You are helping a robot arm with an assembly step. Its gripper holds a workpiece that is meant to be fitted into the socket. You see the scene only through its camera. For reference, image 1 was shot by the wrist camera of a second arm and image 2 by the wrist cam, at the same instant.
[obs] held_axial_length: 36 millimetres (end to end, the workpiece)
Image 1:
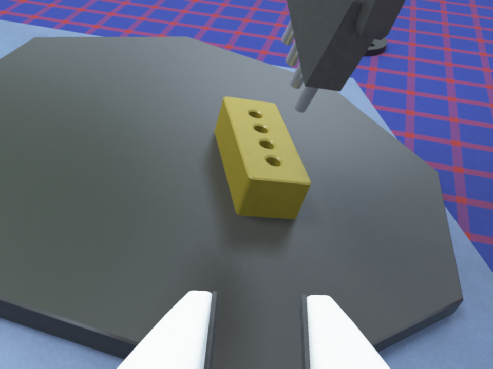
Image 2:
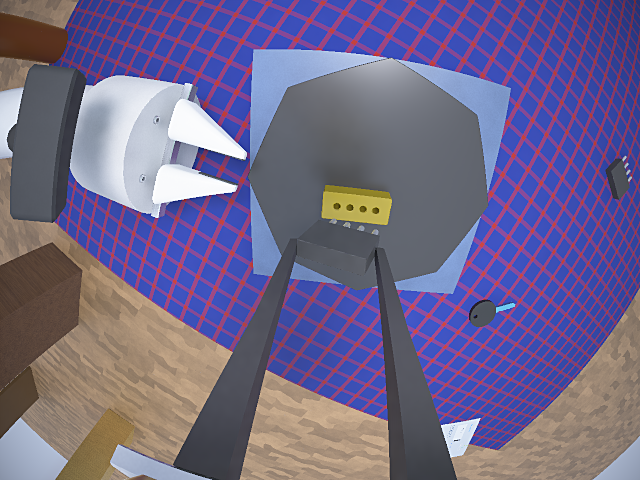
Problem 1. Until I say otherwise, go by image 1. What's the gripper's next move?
Tilt the workpiece's back end 7 degrees to the left and 18 degrees away from the viewer, pivoting on its leading end. Shift the workpiece 2.0 mm to the left and 0.6 mm away from the viewer. Then slide it straight in.
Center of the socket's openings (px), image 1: (264, 135)
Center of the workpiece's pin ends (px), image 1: (293, 73)
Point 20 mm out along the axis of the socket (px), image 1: (285, 73)
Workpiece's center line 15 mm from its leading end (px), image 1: (315, 29)
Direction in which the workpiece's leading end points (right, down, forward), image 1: [-0.30, 0.53, 0.79]
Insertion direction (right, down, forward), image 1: [-0.26, 0.77, 0.58]
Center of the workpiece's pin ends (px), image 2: (354, 226)
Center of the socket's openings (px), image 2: (356, 208)
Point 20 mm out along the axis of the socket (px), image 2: (357, 223)
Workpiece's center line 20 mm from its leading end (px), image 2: (342, 241)
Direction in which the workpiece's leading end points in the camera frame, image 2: [0.39, -0.42, 0.82]
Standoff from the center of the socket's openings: 21.1 mm
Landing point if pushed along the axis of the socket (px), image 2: (353, 210)
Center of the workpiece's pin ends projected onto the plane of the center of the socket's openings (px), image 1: (270, 139)

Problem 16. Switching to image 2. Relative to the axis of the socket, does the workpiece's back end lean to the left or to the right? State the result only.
Left

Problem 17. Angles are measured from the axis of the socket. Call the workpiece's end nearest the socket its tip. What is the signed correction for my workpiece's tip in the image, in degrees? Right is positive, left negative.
-18°
